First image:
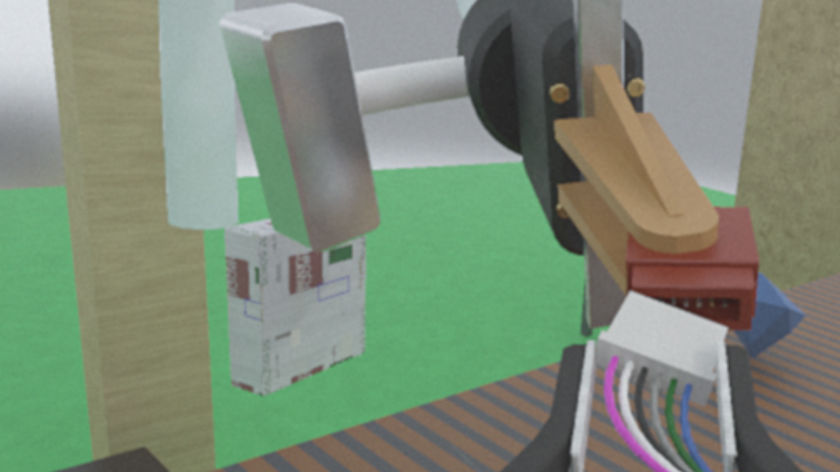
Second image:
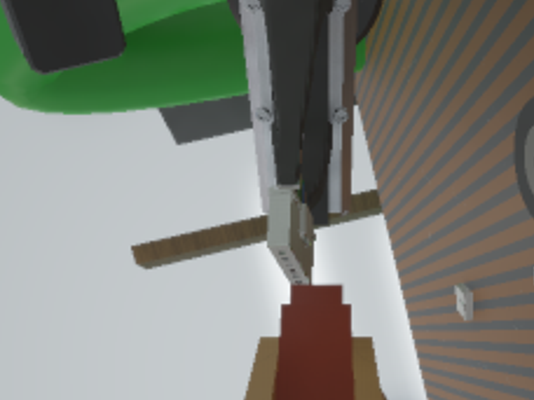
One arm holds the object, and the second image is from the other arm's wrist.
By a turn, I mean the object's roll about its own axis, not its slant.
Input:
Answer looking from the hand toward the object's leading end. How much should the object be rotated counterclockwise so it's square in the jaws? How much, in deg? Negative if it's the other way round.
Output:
14
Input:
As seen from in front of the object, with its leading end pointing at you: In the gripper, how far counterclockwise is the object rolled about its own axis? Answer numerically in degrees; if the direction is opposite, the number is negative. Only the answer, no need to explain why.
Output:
14
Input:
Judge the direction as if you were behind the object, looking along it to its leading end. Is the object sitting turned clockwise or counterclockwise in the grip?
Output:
Clockwise
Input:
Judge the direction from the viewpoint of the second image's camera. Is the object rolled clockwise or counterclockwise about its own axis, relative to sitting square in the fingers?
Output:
Counterclockwise
